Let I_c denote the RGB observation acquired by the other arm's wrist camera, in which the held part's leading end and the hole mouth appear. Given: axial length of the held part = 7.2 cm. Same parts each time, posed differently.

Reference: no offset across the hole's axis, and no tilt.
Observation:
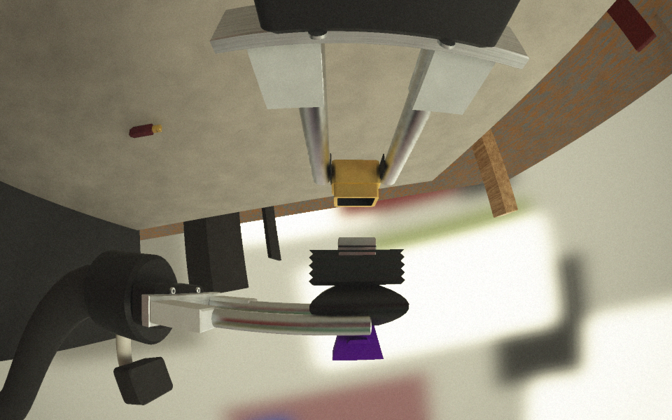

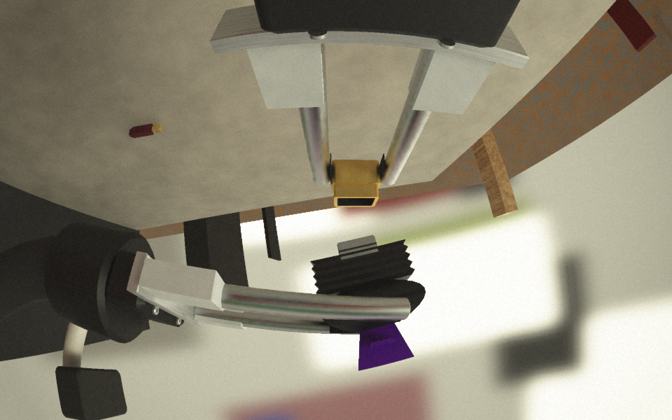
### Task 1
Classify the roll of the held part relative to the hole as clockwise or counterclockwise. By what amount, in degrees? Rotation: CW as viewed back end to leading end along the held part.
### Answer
3° counterclockwise
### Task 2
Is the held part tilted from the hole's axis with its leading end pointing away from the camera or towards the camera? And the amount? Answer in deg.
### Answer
12° away
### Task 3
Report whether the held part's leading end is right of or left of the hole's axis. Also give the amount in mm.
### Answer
0 mm
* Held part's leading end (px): (355, 243)
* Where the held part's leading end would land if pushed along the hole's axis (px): (355, 200)
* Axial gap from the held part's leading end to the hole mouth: 27 mm

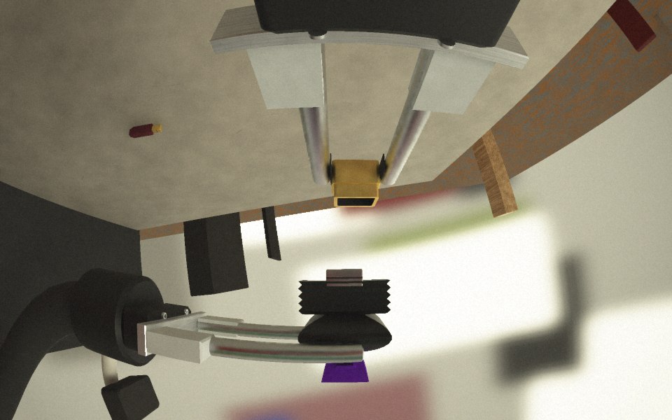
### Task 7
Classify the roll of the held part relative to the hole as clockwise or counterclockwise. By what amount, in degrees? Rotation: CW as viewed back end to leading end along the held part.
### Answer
2° counterclockwise
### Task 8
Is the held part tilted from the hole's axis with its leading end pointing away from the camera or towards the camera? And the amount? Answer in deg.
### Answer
2° towards
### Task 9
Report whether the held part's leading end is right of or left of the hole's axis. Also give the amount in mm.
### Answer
8 mm left
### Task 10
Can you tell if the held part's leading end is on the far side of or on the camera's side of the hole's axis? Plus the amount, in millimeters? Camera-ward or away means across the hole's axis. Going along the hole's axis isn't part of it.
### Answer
7 mm to the far side
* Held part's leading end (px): (344, 268)
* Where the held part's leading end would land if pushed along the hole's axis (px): (343, 205)
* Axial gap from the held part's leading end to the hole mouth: 42 mm

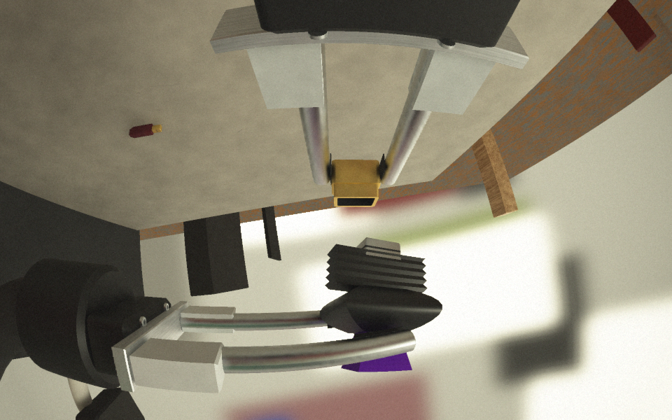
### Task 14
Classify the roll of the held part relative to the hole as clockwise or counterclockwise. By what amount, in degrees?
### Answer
17° clockwise
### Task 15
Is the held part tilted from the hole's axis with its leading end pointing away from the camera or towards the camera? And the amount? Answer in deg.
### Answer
16° away
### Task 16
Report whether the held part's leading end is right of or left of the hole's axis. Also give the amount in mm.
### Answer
13 mm right
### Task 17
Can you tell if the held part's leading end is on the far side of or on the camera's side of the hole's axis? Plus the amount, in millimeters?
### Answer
5 mm to the camera's side
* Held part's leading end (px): (377, 245)
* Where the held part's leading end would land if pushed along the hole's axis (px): (375, 199)
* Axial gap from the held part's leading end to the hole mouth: 29 mm

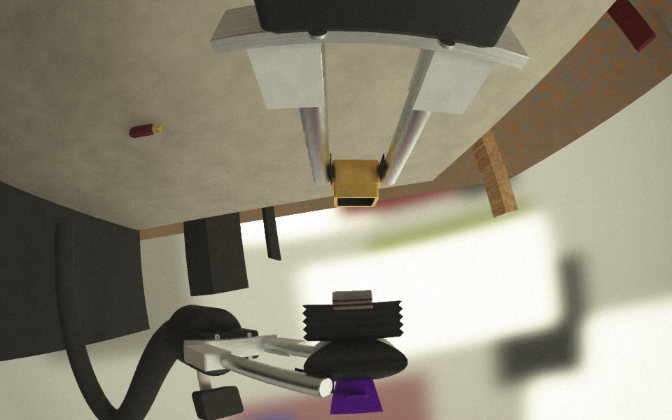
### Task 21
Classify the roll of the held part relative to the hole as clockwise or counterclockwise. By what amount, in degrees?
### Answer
1° counterclockwise
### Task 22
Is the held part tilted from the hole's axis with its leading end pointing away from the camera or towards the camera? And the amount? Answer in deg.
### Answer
4° away
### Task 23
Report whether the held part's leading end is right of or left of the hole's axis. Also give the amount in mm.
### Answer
3 mm left
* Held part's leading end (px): (351, 291)
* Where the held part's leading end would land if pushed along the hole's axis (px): (350, 200)
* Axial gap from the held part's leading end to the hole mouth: 55 mm

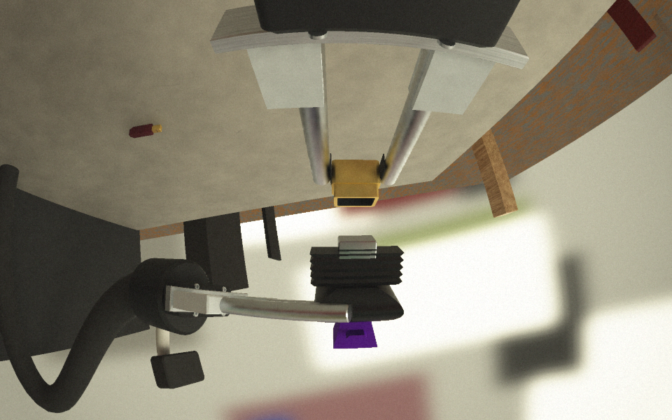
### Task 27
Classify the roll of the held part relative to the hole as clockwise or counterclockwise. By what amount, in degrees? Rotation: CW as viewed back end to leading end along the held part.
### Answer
1° clockwise
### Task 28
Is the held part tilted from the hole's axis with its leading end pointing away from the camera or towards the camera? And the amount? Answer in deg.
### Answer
21° towards
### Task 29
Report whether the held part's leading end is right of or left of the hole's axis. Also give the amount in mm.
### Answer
0 mm
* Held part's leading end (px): (356, 238)
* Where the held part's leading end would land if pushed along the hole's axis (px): (355, 200)
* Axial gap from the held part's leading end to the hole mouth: 24 mm

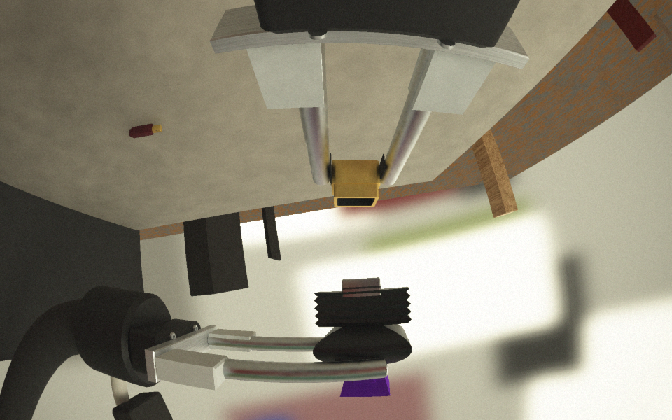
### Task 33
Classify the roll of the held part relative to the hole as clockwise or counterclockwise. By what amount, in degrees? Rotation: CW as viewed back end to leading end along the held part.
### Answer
10° counterclockwise
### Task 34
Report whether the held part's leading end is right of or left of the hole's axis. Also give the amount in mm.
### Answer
3 mm right
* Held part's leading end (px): (361, 278)
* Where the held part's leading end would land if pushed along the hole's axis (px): (360, 202)
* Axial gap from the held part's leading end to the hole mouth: 48 mm

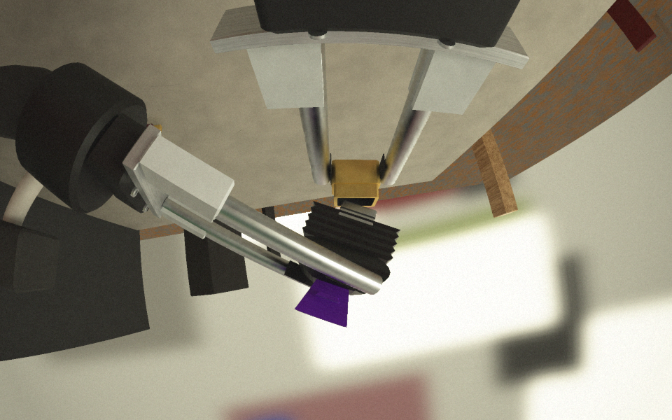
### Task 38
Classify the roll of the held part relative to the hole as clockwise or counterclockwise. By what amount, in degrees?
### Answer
1° clockwise
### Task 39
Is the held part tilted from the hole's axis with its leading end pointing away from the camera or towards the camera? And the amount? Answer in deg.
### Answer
12° away
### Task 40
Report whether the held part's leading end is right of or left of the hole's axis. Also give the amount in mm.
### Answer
2 mm right
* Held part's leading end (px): (358, 210)
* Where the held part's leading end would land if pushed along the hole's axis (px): (358, 203)
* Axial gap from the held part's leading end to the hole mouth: 5 mm
